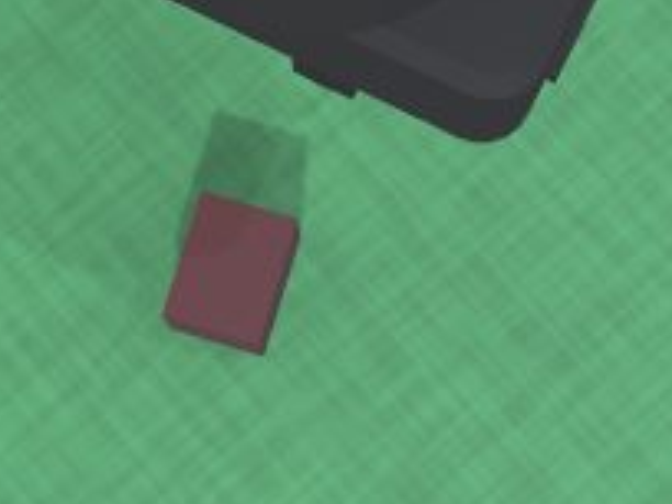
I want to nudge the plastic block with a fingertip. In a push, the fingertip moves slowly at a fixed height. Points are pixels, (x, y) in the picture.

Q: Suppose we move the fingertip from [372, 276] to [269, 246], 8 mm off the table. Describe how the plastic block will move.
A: It slides, and turns counterclockwise by about 35° (seen from above).
